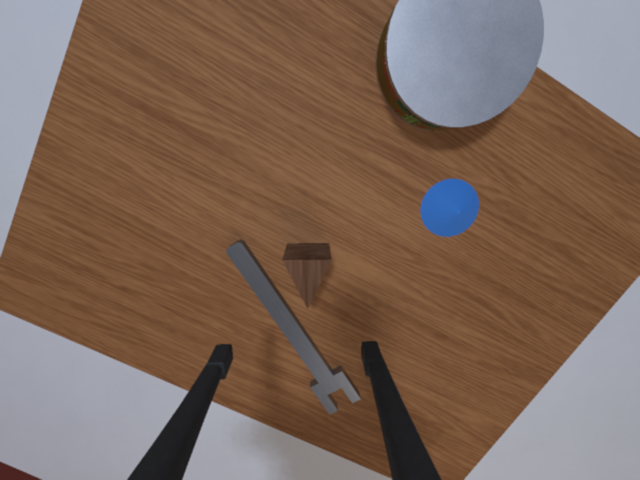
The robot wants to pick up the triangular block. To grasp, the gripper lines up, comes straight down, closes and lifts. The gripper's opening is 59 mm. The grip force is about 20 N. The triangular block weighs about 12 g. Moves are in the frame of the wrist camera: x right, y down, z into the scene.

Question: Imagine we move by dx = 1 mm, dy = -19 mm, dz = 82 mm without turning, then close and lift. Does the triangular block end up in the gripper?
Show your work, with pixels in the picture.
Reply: Open fingertips: (265, 285) and (348, 283)
Their height above the table: 16 mm
Way in: clear.
The fingers overlap it by 23 mm from their tips.
Width at the pads: 9 mm
Once gripped, the pads press on it about 25° from head-on.
Weight: about 12 g
Center of mass: (307, 266), 15 mm horizontally from the middle of where it's gripped
The pads can hold that.
Answer: Yes

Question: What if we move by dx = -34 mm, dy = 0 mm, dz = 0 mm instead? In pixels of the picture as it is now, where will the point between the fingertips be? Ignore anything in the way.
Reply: (223, 350)

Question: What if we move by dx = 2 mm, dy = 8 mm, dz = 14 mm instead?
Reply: (303, 357)

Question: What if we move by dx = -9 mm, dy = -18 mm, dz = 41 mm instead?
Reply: (286, 295)

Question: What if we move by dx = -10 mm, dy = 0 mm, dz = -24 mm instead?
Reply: (266, 371)

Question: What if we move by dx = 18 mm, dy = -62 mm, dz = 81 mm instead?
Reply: (330, 223)

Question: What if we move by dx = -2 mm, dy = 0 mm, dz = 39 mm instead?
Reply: (298, 326)

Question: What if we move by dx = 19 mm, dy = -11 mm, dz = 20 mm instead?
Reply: (336, 316)

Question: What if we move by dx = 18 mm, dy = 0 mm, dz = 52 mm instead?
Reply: (331, 321)
